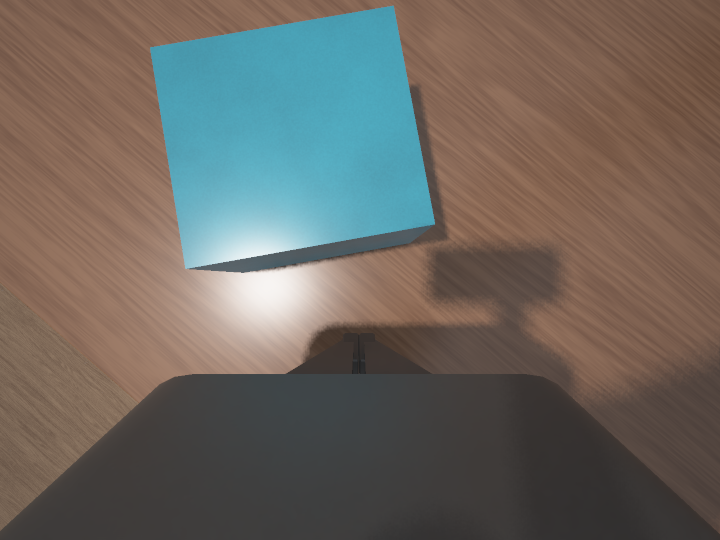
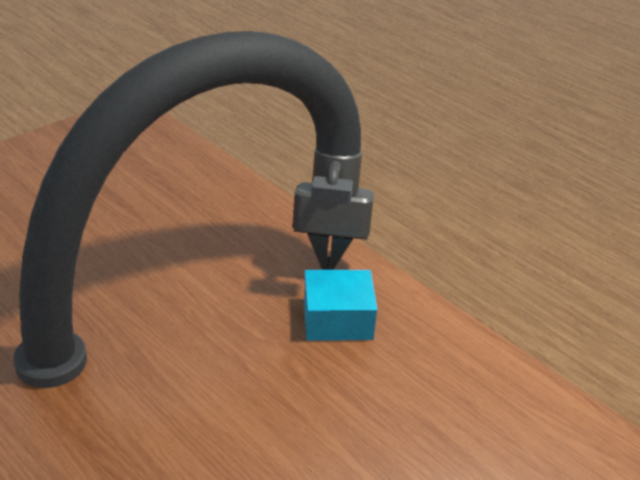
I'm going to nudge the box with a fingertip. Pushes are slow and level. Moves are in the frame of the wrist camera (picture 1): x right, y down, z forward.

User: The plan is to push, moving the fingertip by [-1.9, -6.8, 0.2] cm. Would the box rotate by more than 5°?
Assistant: No.
